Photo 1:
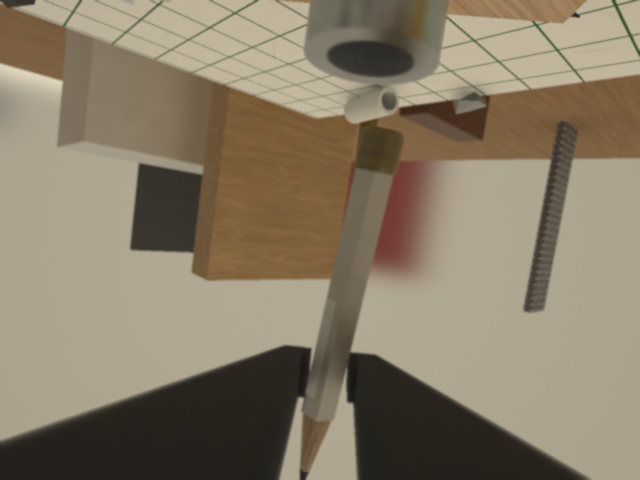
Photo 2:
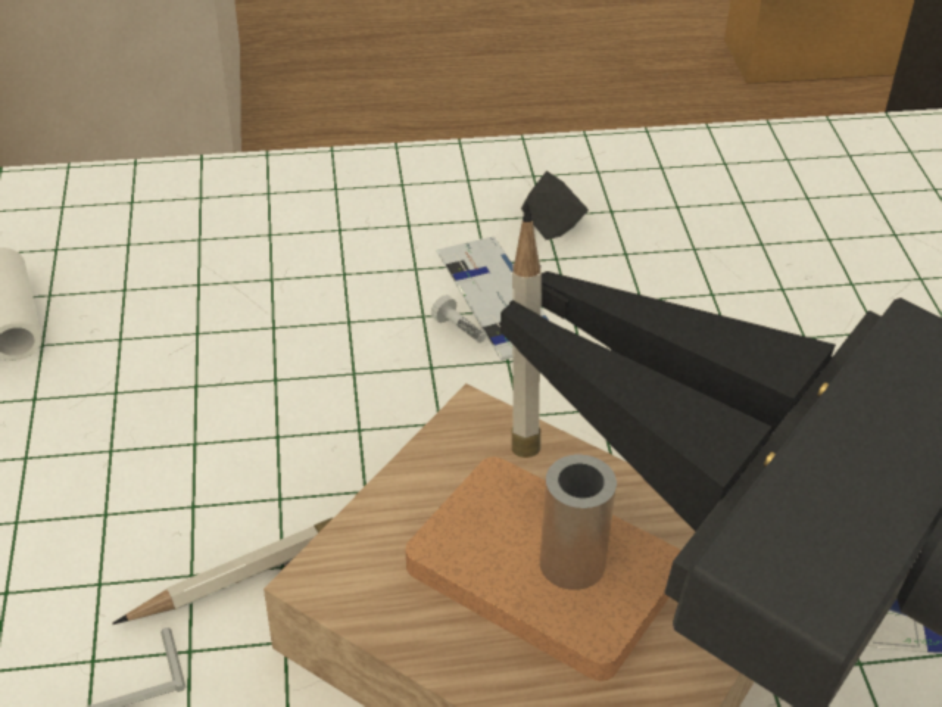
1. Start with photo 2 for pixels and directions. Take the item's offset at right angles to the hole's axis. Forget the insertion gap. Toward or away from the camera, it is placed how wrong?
Too far away from the camera
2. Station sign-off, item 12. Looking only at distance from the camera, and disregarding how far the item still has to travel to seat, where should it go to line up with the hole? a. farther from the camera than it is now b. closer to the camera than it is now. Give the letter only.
b
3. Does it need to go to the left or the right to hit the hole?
right
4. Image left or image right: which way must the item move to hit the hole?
Image right
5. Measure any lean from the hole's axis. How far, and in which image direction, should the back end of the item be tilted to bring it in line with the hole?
3° to the right
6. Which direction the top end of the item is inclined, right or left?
It is inclined to the left.
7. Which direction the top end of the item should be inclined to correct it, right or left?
It should be inclined to the right.
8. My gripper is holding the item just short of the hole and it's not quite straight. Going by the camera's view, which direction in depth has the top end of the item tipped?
Away from the camera
